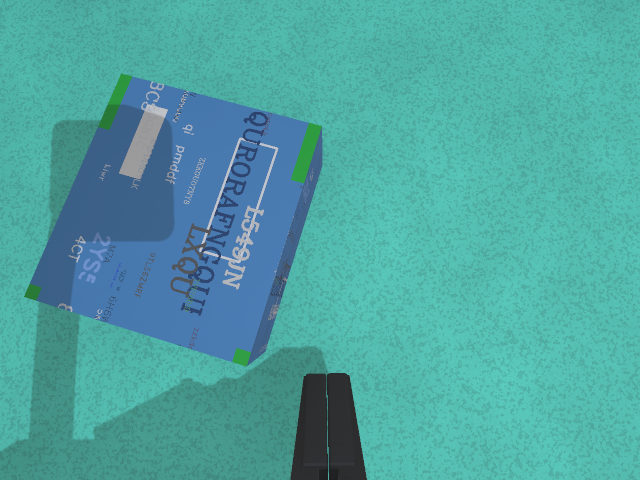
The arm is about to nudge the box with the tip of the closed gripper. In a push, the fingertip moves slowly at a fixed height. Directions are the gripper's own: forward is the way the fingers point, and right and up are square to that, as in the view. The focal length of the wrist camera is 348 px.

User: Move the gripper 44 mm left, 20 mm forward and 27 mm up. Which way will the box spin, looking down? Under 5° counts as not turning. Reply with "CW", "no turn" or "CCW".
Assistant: CW
